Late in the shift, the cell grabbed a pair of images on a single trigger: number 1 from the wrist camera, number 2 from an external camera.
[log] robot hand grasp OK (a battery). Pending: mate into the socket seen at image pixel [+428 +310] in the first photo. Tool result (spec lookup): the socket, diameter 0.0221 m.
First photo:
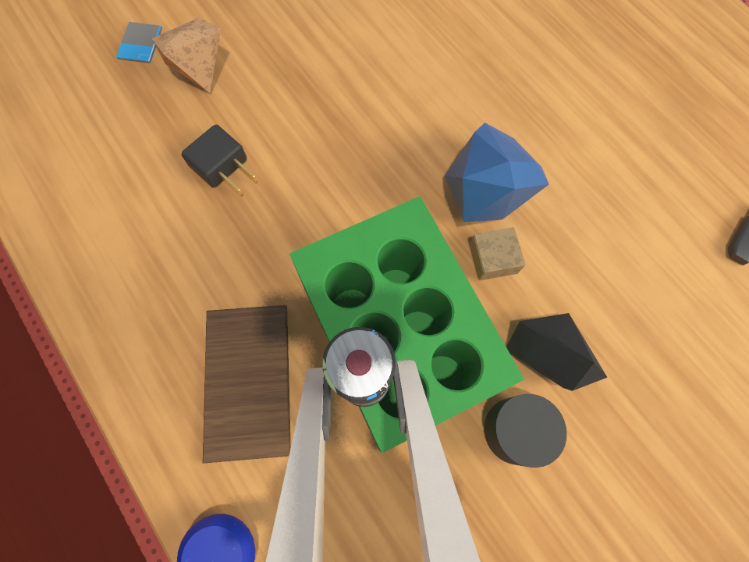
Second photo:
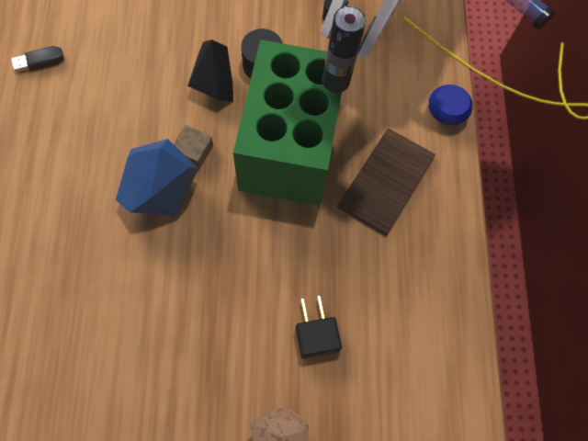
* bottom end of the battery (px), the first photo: (364, 381)
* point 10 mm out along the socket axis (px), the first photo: (430, 305)
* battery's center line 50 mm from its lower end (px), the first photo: (360, 369)
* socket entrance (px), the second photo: (278, 95)
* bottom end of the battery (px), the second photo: (336, 81)
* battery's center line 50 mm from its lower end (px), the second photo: (345, 38)
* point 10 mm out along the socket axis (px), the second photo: (279, 88)
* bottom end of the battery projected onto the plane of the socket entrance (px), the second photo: (335, 86)
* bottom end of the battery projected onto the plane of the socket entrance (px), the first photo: (364, 383)

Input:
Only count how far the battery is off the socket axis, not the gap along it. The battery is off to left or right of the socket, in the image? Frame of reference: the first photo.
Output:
Left

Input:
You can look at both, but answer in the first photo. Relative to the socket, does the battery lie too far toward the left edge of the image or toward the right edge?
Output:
It lies too far toward the left edge.

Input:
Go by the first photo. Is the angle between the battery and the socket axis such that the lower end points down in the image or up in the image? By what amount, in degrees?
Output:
up, 2.2 degrees

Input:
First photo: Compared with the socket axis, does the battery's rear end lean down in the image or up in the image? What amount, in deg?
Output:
down, 2.2 degrees

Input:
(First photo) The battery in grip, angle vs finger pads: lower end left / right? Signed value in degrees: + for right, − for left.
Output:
0.0

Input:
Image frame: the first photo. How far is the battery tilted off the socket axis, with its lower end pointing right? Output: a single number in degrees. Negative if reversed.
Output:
0.6

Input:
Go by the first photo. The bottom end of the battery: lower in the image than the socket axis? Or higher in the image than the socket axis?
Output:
lower

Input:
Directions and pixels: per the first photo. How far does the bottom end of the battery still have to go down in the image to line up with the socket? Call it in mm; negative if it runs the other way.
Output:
-32.3
